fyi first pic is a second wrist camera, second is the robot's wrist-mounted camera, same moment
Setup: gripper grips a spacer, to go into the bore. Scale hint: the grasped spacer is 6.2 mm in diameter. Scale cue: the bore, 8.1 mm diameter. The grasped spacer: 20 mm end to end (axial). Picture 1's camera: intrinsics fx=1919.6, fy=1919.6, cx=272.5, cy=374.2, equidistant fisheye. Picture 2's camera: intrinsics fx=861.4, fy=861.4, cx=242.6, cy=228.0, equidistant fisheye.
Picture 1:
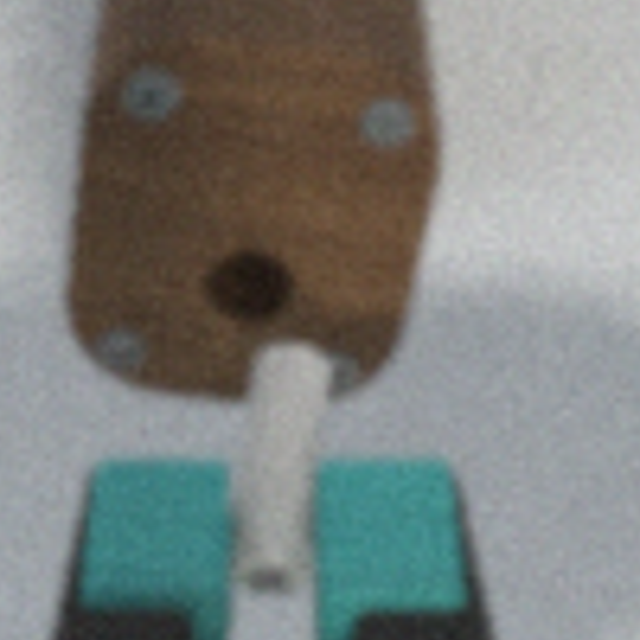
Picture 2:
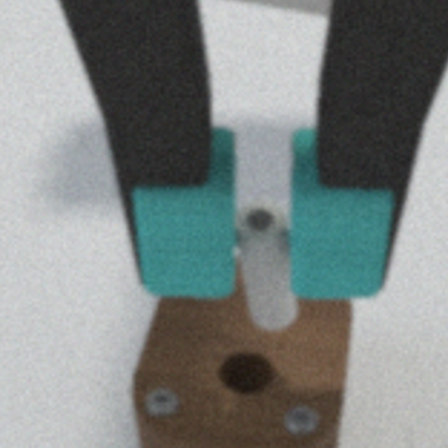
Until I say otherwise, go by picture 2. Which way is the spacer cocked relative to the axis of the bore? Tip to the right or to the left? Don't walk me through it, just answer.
right
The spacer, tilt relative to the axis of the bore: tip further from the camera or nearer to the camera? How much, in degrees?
further, 14°
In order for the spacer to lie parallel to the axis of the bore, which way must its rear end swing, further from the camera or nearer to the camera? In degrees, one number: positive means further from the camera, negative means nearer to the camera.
+14
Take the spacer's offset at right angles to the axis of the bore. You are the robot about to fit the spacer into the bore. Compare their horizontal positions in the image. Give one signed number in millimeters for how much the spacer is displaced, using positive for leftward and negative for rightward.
-4 mm
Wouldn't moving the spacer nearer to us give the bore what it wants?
Yes
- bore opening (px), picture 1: (249, 286)
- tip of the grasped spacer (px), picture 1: (292, 366)
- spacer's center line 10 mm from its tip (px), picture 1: (280, 468)
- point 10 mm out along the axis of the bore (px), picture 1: (248, 360)
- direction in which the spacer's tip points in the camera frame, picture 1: [0.10, -0.80, 0.59]
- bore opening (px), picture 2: (246, 372)
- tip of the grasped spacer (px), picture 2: (273, 310)
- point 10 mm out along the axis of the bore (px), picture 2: (246, 323)
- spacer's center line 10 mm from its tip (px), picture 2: (267, 268)
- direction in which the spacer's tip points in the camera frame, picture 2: [0.11, 0.59, 0.80]
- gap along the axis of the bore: 12 mm
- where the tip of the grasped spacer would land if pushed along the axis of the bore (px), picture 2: (272, 368)
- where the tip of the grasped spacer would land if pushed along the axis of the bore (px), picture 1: (291, 279)
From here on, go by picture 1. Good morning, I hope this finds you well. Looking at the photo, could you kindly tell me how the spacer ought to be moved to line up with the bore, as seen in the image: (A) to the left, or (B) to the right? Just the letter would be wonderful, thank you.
A
